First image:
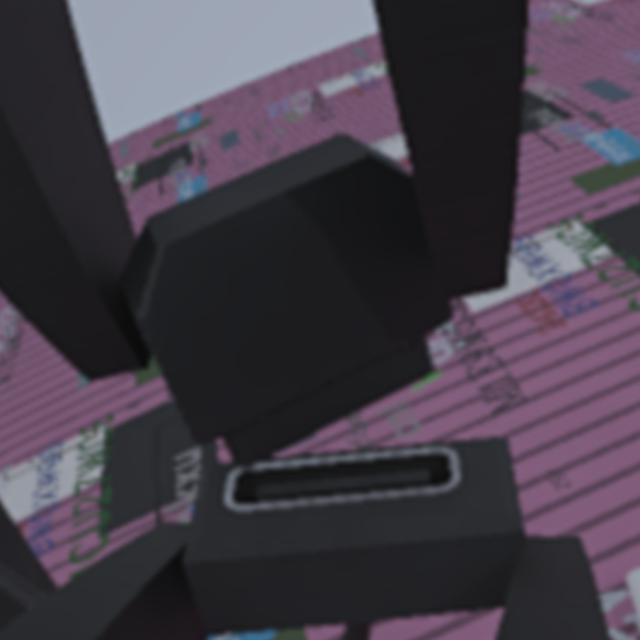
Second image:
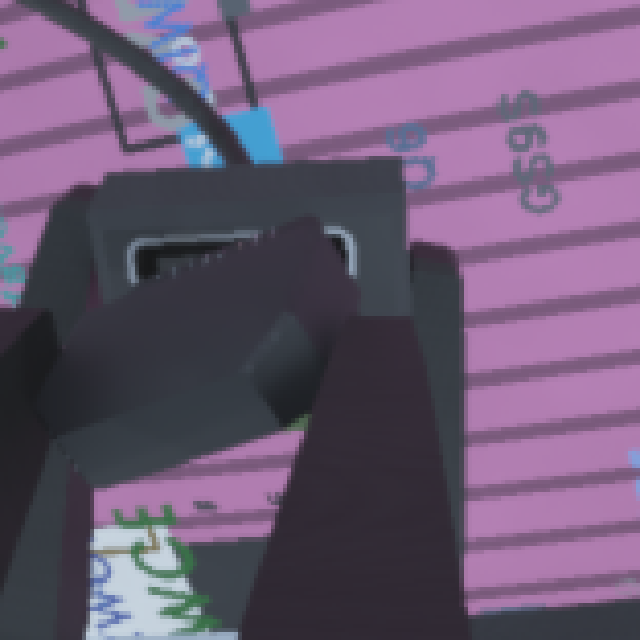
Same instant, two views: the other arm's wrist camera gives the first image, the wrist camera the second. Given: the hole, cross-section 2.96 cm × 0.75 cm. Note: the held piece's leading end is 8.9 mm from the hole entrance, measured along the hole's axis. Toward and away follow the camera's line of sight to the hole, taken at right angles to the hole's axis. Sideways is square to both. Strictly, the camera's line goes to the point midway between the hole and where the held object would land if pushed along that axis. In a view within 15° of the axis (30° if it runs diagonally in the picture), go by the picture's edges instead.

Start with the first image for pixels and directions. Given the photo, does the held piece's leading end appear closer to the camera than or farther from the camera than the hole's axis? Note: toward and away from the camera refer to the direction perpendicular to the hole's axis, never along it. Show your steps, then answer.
The first image: leading end at (331, 408), hole at (341, 478)
The second image: leading end at (230, 271), hole at (240, 263)
Let g be the gap along the axis, d the offset away from the first image's camera, and s the offset to the right in the first image
s ≈ 0.2 mm
In the first image it looks 9.1 mm out along the axis: 0.78 g + 0.62 d = 9.1
In the second image it looks 1.2 mm out along the axis: 0.45 g - 0.83 d - 0.34 s = 1.2
Solving: g = 9.0 mm, d = 3.4 mm
Answer: Farther
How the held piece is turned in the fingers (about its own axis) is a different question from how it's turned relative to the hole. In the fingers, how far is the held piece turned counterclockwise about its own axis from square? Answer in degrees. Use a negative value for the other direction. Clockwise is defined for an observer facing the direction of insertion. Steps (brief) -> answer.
Across its leading end, its midline runs from (231, 459) to (428, 359)
Square in the fingers, that would run from (226, 431) to (439, 385)
So it's rolled about 23° counterclockwise
Answer: +23
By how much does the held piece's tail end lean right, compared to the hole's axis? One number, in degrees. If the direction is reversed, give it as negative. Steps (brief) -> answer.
Leading end at (331, 408)
30 mm back along its center line: (263, 210)
If it were straight, that would be at (302, 194)
The difference has a component of 40.4 px left
At about 8.72 px/mm, that's 40.4 / 8.72 = 4.6 mm
Its tail end leans asin(4.6 / 30) = 9° that way, so its leading end points right
Answer: -9
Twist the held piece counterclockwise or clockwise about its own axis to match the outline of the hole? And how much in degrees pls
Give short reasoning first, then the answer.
Across its leading end, its midline runs from (231, 459) to (428, 359)
Matched to the hole, that would run from (226, 431) to (439, 385)
So it's rolled about 23° counterclockwise
Answer: Clockwise, 23 deg
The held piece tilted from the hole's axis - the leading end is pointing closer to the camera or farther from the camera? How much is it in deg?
Farther, 4 deg
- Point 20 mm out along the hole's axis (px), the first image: (320, 349)
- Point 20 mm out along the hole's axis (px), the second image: (228, 336)
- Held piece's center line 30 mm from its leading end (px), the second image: (172, 416)
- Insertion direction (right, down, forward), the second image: [-0.16, -0.41, 0.90]
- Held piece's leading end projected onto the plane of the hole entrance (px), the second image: (236, 241)
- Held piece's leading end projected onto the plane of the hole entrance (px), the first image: (339, 462)
